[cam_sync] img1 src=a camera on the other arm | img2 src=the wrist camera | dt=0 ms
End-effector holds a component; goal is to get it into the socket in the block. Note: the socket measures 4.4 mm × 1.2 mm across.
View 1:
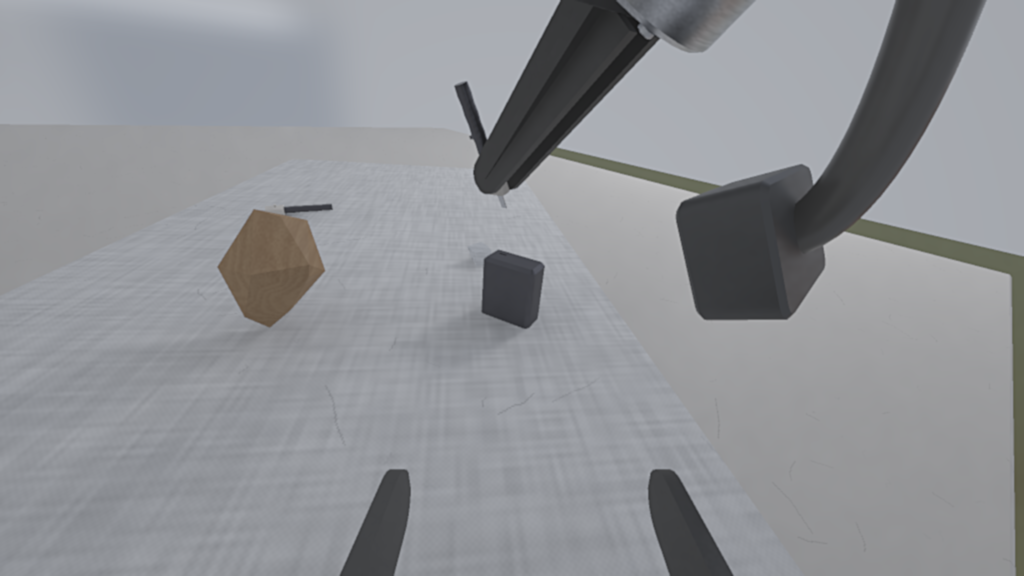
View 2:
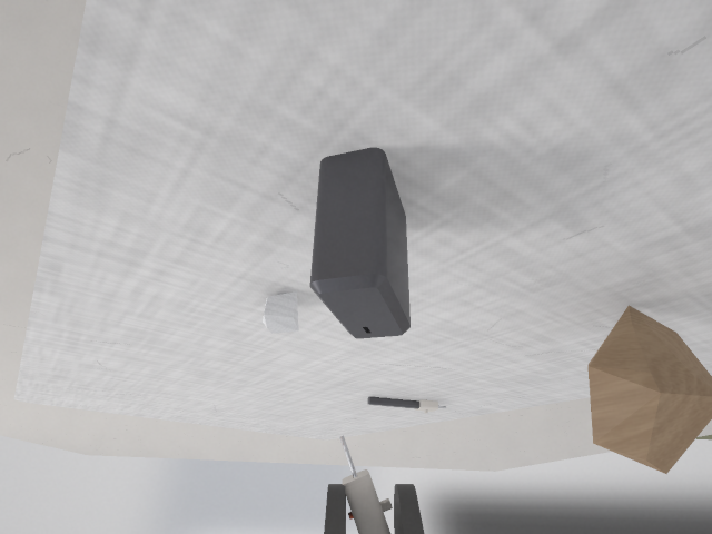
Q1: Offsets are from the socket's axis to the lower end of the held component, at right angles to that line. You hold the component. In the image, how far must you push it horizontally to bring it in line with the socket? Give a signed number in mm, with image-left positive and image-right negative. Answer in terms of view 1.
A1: -0.9 mm
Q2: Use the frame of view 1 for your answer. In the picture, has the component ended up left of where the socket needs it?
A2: Yes
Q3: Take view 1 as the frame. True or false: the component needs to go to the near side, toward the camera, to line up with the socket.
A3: True
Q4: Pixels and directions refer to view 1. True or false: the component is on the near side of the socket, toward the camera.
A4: False
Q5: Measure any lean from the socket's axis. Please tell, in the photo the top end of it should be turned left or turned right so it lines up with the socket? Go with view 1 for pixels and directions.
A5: right
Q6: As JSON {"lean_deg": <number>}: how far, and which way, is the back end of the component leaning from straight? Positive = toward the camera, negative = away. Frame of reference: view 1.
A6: {"lean_deg": 10}
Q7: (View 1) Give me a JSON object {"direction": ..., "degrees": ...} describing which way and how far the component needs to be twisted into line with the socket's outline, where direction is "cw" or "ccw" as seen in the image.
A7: {"direction": "ccw", "degrees": 17}
